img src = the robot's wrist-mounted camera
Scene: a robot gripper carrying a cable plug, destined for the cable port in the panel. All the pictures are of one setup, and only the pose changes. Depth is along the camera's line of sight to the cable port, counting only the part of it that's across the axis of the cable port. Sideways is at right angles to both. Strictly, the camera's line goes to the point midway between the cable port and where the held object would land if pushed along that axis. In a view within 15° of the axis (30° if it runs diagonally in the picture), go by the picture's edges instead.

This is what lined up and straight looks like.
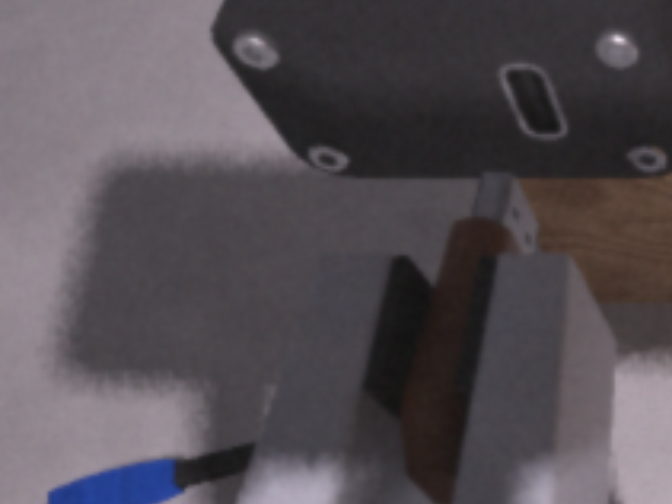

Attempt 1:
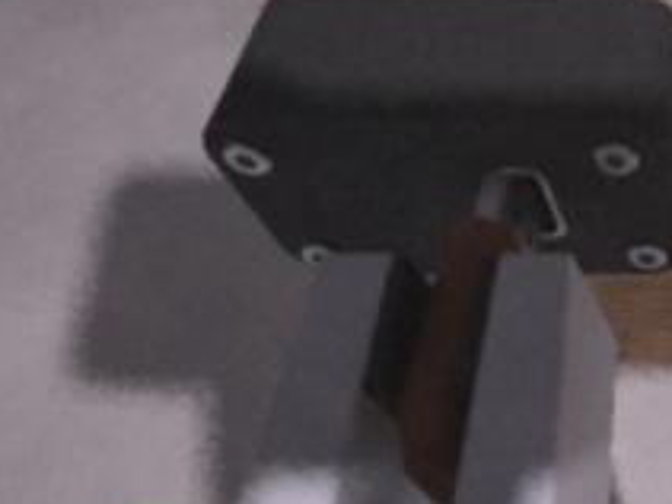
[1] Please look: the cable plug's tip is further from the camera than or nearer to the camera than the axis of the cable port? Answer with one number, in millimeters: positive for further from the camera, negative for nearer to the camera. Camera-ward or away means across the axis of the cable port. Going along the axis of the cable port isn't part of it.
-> -3.6

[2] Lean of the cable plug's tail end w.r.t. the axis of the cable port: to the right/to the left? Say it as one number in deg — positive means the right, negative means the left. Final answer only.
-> 0.0

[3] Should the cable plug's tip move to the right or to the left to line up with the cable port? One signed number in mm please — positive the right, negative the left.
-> 2.3

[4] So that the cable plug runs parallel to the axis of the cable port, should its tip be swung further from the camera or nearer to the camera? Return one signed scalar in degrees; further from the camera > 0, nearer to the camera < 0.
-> 0.0
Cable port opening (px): [531, 204]
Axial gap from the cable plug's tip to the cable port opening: 3.4 mm

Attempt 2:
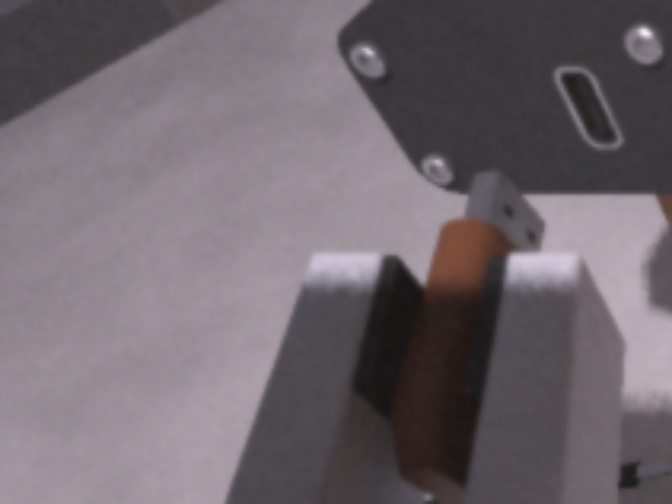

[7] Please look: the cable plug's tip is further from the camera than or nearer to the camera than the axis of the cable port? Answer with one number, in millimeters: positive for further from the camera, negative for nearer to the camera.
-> -1.3

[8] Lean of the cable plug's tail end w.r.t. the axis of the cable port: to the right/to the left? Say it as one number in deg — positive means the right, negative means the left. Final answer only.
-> 17.2

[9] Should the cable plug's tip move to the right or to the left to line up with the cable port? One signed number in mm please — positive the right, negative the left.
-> 1.0
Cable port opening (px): [589, 108]
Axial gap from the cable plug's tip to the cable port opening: 21.8 mm

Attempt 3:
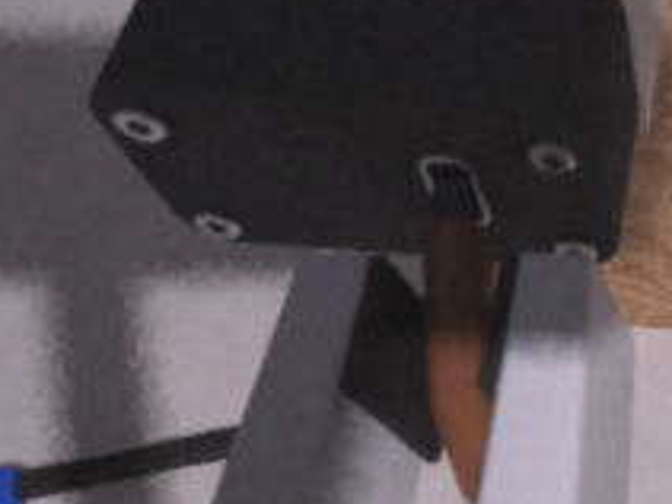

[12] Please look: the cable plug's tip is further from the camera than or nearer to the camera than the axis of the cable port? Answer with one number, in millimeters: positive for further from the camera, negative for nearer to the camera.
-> 1.6

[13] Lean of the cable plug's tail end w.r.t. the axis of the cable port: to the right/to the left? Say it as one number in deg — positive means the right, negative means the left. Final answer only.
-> 12.4

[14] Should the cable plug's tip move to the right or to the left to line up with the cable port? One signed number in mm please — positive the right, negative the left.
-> -0.5

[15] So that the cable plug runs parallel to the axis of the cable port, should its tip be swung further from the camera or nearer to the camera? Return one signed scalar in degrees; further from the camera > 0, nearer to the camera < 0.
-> -13.0
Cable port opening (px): [456, 192]
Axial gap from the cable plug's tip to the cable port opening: 1.3 mm

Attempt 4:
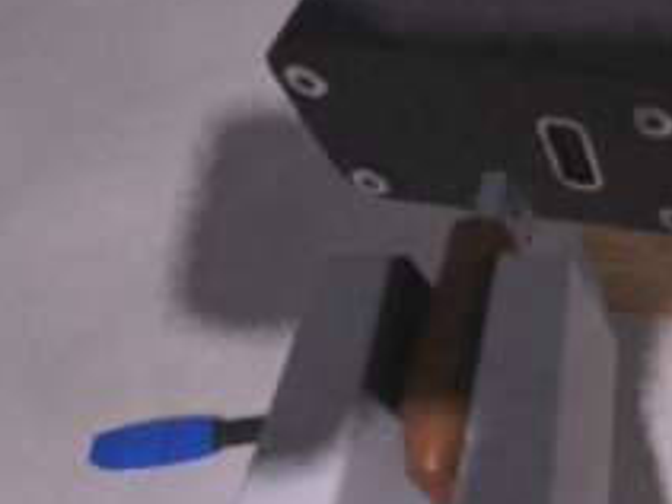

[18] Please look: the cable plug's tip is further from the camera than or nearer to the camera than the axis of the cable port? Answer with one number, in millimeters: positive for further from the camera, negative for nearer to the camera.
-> -1.7

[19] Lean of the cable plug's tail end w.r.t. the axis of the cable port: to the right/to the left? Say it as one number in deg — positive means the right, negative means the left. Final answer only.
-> 7.0

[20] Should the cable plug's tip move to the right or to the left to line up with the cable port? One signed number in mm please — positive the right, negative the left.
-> 4.7
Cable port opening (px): [571, 155]
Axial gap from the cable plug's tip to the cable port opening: 11.4 mm

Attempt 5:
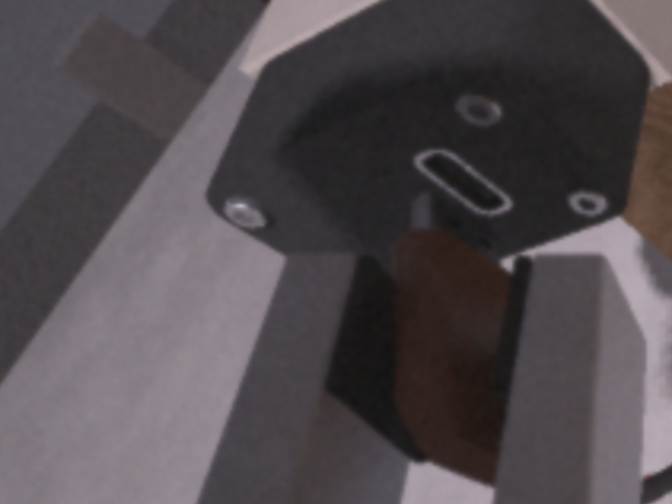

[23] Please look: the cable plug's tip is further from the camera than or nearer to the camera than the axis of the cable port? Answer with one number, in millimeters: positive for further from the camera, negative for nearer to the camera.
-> -4.2

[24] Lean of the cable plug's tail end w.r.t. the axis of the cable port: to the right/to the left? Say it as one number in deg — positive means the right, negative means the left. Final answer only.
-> 12.3

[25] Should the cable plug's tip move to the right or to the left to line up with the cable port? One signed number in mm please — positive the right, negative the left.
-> -0.2

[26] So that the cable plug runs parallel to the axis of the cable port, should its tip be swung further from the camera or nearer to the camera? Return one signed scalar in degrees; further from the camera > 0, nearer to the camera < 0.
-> -17.8
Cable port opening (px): [464, 183]
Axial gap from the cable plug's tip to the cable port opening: 9.3 mm

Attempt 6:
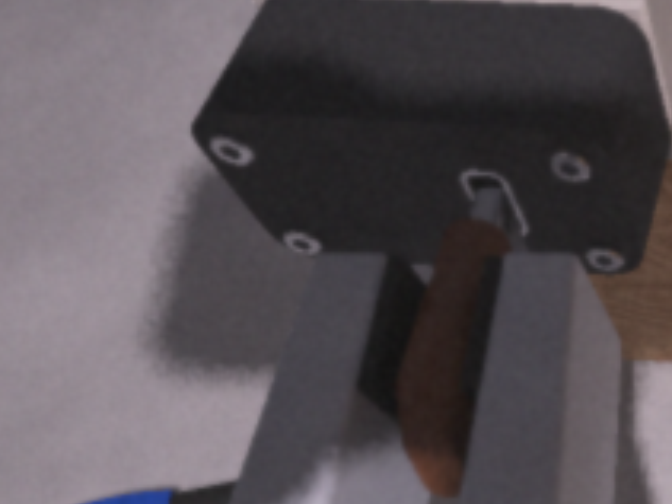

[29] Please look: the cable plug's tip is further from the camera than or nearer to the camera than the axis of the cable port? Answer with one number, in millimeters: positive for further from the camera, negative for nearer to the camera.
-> -9.2

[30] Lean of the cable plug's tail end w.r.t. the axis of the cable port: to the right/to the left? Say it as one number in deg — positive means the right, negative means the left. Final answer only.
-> 2.4

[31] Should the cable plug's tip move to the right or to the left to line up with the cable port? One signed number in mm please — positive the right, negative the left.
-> -1.5

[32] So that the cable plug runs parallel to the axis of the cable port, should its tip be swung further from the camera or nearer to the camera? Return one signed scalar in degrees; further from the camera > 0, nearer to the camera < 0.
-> -14.2
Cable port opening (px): [495, 204]
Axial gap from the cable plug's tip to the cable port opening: 9.1 mm

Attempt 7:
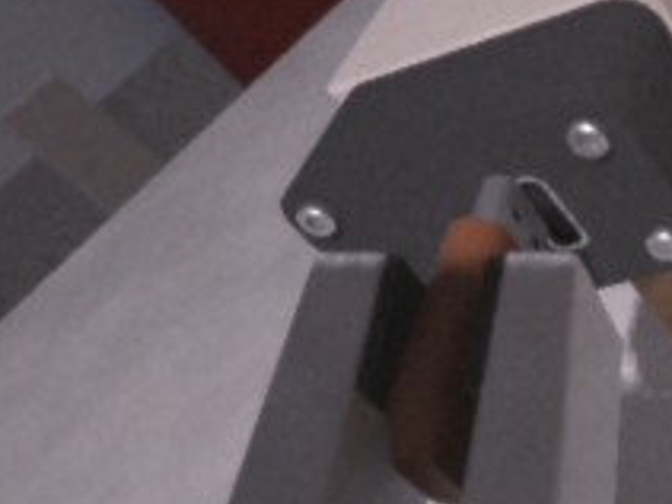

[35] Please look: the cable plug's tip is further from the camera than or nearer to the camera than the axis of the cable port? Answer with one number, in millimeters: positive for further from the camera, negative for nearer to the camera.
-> -8.1

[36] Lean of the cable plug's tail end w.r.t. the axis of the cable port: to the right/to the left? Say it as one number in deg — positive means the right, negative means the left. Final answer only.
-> 4.3

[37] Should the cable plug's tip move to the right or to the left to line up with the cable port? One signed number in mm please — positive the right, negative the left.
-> 3.7

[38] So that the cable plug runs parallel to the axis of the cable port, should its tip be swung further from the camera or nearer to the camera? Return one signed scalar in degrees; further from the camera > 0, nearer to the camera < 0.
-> 3.6
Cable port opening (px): [547, 214]
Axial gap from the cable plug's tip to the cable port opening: 8.2 mm
